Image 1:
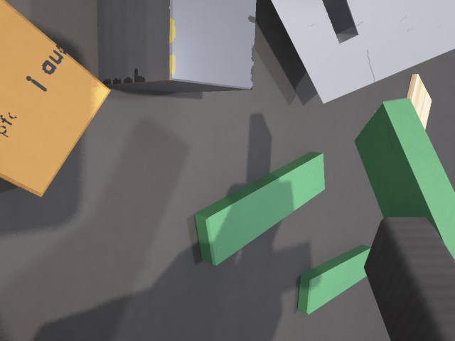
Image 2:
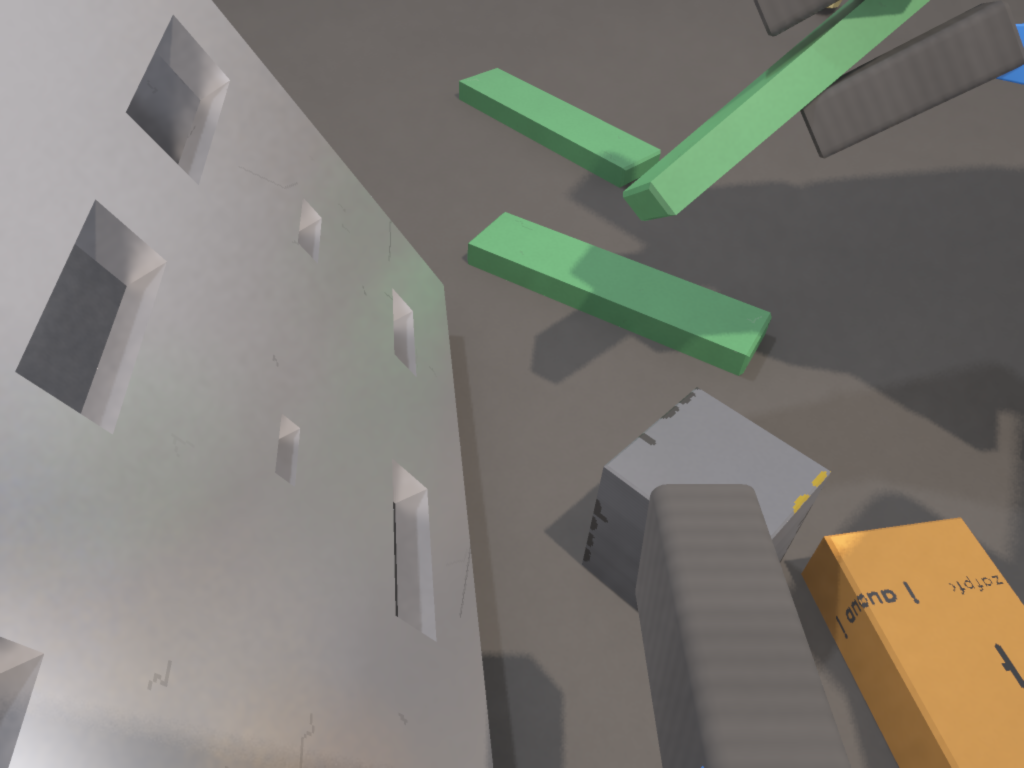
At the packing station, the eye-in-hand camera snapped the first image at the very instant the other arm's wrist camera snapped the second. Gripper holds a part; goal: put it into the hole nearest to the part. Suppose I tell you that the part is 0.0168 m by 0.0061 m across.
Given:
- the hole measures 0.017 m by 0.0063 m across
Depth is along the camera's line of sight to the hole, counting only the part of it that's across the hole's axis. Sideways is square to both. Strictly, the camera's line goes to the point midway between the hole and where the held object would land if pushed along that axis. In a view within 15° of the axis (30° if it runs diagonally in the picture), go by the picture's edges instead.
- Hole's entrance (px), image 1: x=340, y=17
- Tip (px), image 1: x=378, y=119
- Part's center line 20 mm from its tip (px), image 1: x=412, y=199
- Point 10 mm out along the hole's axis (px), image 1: x=347, y=34
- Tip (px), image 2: x=644, y=205
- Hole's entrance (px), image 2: x=404, y=331
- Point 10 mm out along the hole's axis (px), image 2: x=453, y=305
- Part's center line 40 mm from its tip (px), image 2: x=841, y=38
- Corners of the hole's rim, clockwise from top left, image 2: x=392, y=288, x=412, y=311, x=416, y=377, x=394, y=354
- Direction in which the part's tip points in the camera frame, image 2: [-0.76, 0.64, 0.03]
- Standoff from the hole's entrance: 44.8 mm
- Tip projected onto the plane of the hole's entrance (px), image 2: x=406, y=329
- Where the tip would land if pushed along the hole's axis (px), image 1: x=339, y=22
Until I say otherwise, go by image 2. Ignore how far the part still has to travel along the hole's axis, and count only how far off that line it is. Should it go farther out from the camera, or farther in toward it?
Farther in toward the camera, 1.5 mm.
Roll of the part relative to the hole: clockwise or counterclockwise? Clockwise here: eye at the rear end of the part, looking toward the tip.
Clockwise
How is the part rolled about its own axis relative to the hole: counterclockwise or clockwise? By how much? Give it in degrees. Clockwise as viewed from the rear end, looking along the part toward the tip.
Clockwise, 31.1 deg
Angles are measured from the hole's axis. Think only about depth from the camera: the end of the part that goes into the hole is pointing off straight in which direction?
Toward the camera
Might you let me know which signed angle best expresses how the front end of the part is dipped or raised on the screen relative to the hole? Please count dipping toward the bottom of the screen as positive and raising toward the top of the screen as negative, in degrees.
+12.8°
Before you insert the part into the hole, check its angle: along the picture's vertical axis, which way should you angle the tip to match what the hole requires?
Up
